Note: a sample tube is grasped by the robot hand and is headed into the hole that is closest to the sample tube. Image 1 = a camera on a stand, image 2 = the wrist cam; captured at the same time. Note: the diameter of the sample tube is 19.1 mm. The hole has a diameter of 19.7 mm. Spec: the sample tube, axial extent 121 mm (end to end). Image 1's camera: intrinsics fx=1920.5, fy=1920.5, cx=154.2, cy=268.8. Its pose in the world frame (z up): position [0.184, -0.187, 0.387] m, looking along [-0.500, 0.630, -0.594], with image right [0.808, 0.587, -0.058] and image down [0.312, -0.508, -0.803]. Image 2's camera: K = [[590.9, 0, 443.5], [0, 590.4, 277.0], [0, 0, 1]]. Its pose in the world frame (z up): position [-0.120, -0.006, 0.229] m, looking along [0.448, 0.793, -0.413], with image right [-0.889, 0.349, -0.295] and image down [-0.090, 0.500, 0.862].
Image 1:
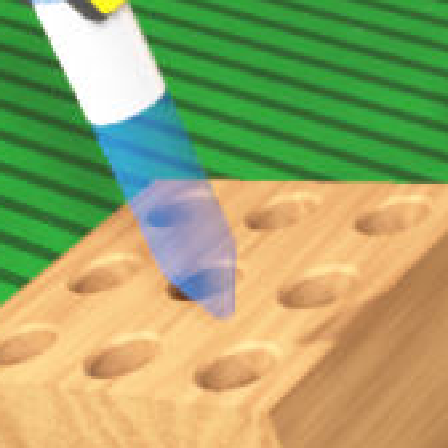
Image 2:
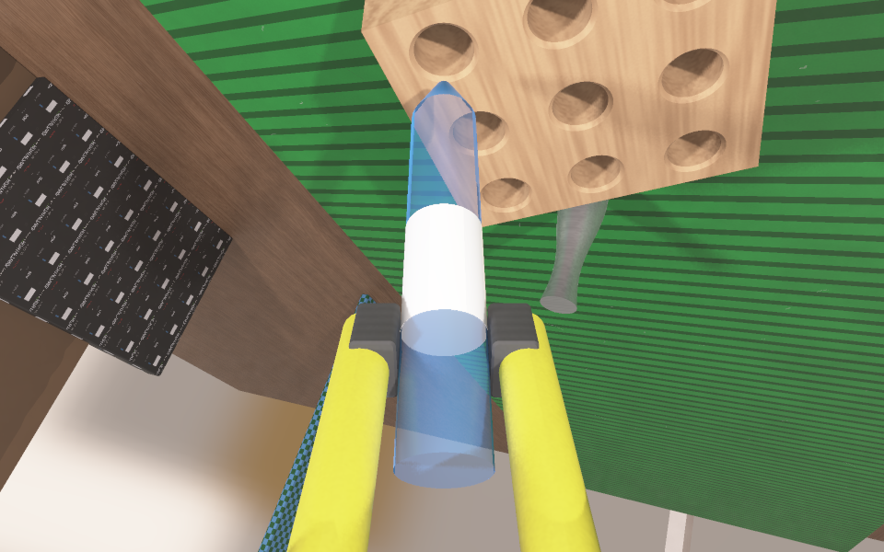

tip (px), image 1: [225, 313]
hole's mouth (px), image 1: [237, 365]
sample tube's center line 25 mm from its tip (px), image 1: [186, 229]
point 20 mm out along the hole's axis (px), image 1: [212, 295]
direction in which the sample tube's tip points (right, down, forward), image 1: [0.39, 0.81, 0.44]
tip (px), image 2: [443, 87]
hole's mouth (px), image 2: [444, 54]
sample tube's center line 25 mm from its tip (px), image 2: [443, 138]
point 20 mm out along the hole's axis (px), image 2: [443, 96]
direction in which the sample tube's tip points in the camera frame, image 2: [0.00, -0.79, 0.61]
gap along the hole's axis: 14.1 mm
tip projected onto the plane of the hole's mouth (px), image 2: [443, 58]
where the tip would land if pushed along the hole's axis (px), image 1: [242, 362]
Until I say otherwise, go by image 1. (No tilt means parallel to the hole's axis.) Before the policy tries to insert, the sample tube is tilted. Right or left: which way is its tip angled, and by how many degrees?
Right, 5 degrees
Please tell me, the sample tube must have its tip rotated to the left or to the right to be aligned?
To the left.
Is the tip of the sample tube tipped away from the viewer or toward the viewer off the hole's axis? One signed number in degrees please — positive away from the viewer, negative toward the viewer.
2
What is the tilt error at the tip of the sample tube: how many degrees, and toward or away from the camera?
2° away from the camera
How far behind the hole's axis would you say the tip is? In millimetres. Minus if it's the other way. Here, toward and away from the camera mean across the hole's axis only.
0.6
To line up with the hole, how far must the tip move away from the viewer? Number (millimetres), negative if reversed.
-0.6
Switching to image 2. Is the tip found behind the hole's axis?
yes
